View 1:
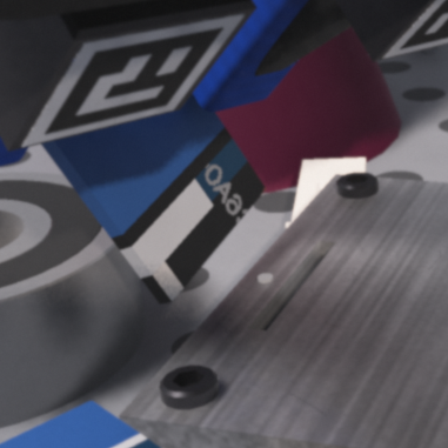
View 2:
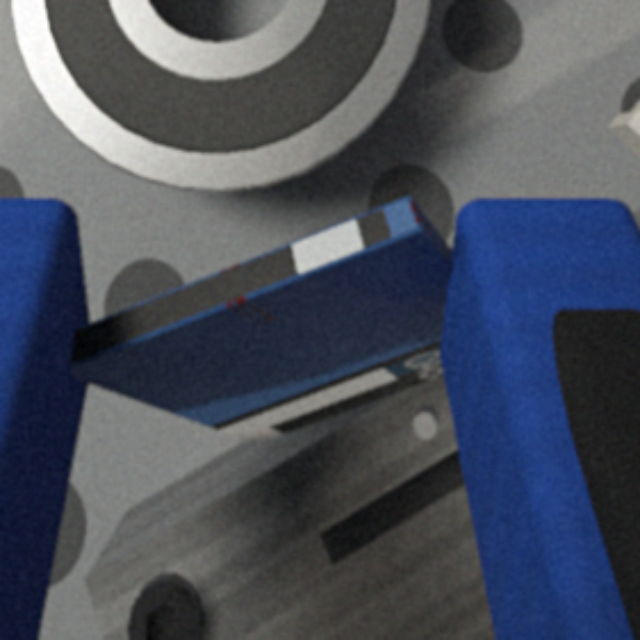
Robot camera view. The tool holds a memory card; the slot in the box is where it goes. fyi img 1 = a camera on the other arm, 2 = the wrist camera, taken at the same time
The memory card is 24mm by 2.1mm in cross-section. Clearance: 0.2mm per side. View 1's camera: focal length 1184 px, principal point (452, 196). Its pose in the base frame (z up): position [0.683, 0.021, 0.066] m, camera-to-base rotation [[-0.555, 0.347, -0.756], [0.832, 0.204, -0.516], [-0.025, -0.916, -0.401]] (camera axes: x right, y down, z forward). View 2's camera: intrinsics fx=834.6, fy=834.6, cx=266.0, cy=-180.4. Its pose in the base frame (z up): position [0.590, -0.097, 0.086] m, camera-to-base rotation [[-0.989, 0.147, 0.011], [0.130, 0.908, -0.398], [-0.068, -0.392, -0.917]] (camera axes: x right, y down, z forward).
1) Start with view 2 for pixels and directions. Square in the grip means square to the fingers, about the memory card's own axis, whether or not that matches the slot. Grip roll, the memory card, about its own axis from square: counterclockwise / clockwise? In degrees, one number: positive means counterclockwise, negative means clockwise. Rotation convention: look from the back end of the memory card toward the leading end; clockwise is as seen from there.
13.1

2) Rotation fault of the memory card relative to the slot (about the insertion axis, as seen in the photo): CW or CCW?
CW

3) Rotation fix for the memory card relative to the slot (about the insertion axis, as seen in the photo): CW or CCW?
CCW

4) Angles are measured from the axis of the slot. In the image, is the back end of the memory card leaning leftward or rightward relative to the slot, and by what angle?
Leftward, 18.3°

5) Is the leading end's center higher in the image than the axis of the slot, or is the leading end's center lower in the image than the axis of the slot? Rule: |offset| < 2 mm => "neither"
Higher

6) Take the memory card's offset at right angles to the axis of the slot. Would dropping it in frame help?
Yes

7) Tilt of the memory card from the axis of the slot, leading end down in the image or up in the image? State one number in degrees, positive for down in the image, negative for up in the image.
18.9

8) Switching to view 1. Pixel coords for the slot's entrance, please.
(294, 282)

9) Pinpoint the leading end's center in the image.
(216, 244)

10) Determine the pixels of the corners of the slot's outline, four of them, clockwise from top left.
(319, 240), (336, 242), (266, 330), (247, 328)

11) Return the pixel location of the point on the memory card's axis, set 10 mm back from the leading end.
(172, 180)

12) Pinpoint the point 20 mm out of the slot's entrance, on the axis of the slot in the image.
(281, 135)

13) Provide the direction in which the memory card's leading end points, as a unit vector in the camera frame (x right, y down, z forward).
[0.47, 0.80, 0.37]

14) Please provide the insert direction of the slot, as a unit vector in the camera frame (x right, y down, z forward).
[0.02, 0.92, 0.40]

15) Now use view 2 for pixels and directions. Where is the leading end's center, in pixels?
(381, 383)

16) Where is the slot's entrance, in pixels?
(448, 474)

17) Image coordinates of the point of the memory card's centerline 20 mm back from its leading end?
(300, 330)

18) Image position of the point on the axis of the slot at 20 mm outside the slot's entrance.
(488, 574)

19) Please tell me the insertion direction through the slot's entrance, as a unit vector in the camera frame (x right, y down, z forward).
[0.07, 0.39, 0.92]

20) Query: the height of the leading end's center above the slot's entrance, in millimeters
5

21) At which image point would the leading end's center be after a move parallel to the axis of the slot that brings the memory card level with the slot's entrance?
(378, 370)

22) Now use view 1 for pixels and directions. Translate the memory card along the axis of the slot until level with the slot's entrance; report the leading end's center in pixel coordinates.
(221, 281)

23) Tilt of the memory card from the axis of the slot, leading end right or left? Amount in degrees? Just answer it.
26.6° right

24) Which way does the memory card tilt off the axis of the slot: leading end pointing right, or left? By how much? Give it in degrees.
26.6° right
